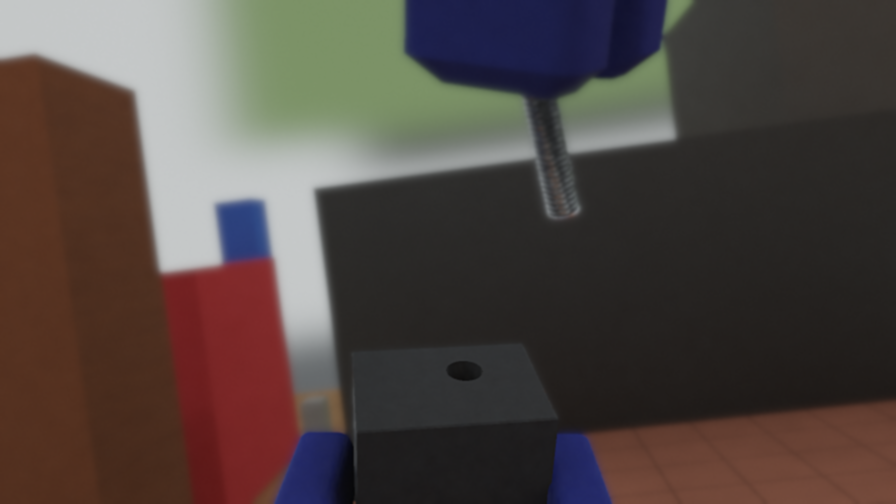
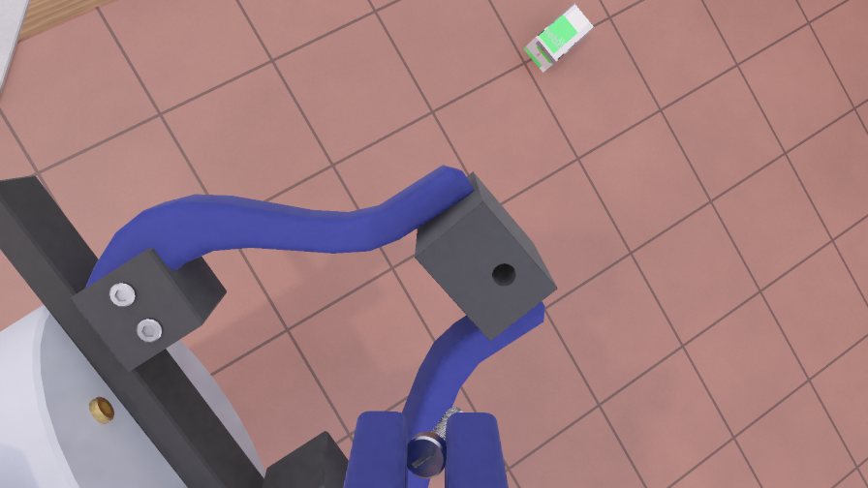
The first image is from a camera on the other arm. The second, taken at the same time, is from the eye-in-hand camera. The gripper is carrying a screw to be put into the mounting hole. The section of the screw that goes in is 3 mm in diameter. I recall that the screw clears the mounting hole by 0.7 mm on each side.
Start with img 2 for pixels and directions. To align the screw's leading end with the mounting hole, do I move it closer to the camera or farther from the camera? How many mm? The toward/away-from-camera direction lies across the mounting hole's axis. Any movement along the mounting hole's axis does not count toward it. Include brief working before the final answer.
Img 2: leading end at (455, 415), mounting hole at (504, 274)
Img 1: leading end at (563, 211), mounting hole at (464, 370)
Let g be the gap along the axis, d the offset away from img 2's camera, and s the offset to the right in img 2
s ≈ -12.2 mm
In img 2 it looks 18.7 mm out along the axis: 0.32 g + 0.94 d + 0.14 s = 18.7
In img 1 it looks 14.1 mm out along the axis: 0.84 g - 0.17 d + 0.51 s = 14.1
Solving: g = 26.7 mm, d = 12.6 mm
=> 12.6 mm closer
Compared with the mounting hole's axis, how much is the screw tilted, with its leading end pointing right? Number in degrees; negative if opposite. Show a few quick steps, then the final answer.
Leading end at (455, 415)
10 mm back along its center line: (439, 437)
If it were straight, that would be at (457, 450)
The difference has a component of 15.2 px left
At about 7.01 px/mm, that's 15.2 / 7.01 = 2.2 mm
Its tail end leans asin(2.2 / 10) = 13° that way, so its leading end points right
=> 13
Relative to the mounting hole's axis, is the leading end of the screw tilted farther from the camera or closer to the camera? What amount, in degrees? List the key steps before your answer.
Leading end at (455, 415)
10 mm back along its center line: (439, 437)
If it were straight, that would be at (457, 450)
The difference has a component of 14.3 px closer to the camera
At about 6.28 px/mm, that's 14.3 / 6.28 = 2.3 mm
Its tail end leans asin(2.3 / 10) = 13° that way, so its leading end points farther from the camera
=> 13 deg farther
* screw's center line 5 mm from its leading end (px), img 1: (552, 160)
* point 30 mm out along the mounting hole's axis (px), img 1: (476, 128)
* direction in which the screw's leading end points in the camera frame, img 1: [0.26, 0.84, 0.48]
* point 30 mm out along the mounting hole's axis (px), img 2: (524, 337)
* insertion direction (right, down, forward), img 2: [-0.01, -0.26, 0.97]
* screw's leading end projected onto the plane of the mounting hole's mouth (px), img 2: (451, 346)
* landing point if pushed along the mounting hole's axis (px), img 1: (538, 458)
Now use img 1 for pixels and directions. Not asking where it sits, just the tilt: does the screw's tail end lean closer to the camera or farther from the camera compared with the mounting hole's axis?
closer
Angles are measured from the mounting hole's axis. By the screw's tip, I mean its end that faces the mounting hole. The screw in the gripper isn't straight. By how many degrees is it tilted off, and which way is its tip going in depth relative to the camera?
9°, tip away from the camera
